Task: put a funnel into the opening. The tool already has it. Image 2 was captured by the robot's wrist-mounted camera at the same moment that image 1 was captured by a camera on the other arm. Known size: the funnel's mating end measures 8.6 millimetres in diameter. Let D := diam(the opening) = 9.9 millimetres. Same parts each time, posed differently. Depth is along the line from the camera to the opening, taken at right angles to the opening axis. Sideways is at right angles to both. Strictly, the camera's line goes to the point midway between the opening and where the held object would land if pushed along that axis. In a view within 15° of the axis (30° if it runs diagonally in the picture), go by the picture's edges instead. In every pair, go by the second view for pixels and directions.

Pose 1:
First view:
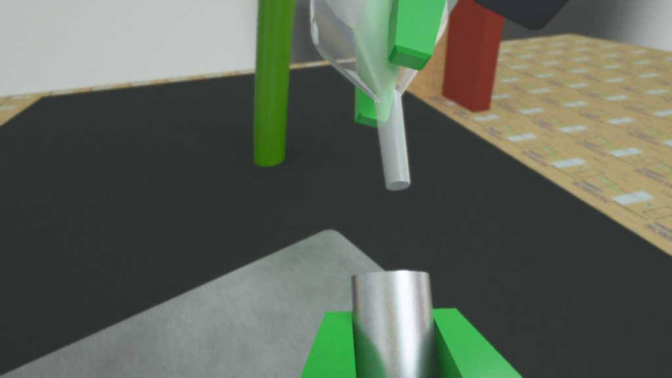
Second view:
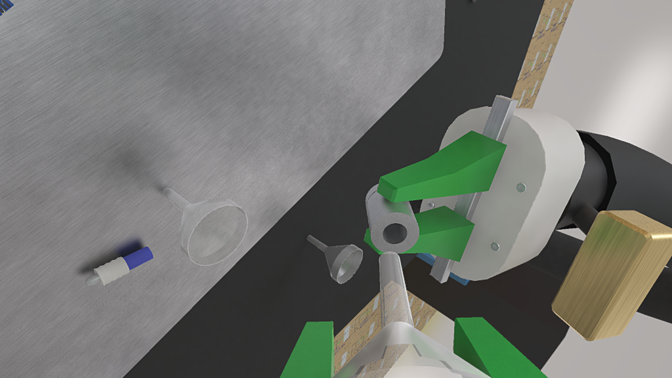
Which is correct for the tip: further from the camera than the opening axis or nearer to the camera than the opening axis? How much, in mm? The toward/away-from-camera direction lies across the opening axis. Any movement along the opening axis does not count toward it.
8.0 mm nearer

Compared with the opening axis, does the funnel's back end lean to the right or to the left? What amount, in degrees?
3.3° left

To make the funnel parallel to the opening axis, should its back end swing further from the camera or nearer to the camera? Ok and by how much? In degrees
0.3° nearer
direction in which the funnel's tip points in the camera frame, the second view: [0.05, -0.45, 0.89]

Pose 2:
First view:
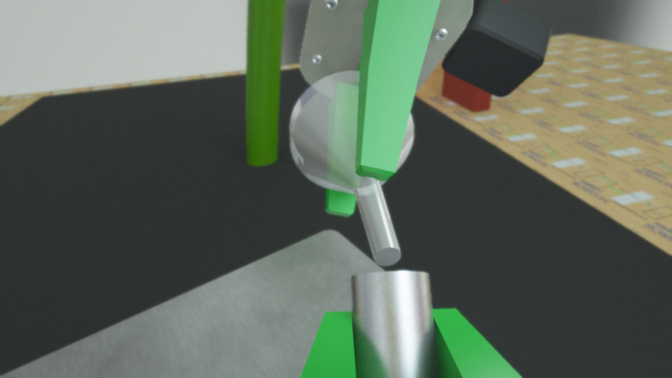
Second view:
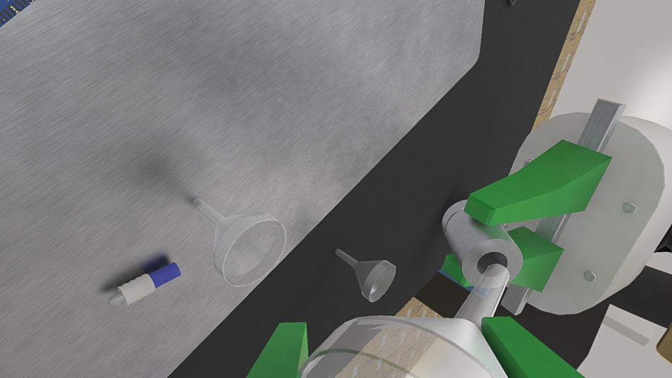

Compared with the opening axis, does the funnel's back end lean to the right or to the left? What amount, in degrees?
27.9° left

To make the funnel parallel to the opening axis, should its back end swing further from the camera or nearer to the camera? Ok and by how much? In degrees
20.7° further
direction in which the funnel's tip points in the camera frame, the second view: [0.59, -0.33, 0.74]

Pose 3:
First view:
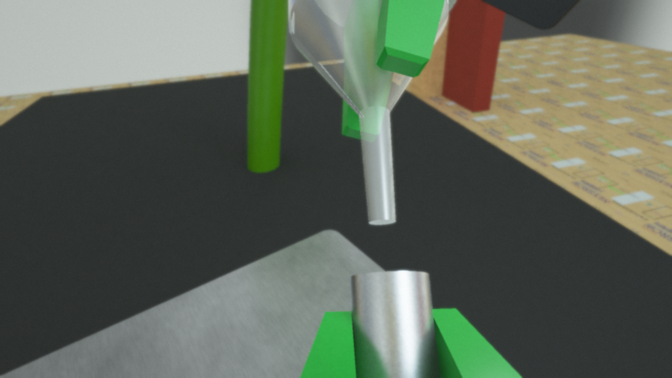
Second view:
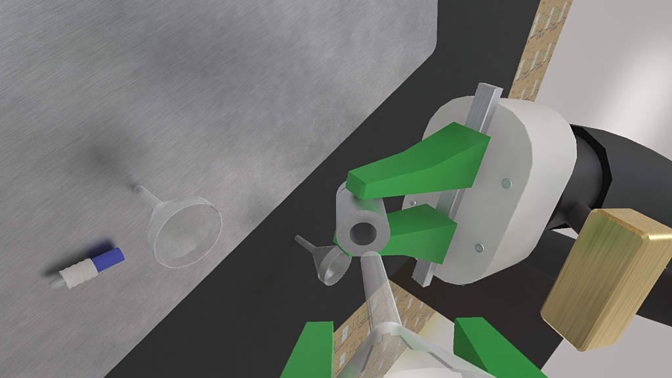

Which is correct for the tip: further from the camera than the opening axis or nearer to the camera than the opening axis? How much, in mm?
1.6 mm further

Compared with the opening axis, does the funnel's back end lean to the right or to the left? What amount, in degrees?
2.8° right

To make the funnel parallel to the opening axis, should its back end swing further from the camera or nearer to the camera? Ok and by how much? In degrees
1.9° nearer
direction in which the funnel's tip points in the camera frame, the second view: [-0.05, -0.45, 0.89]
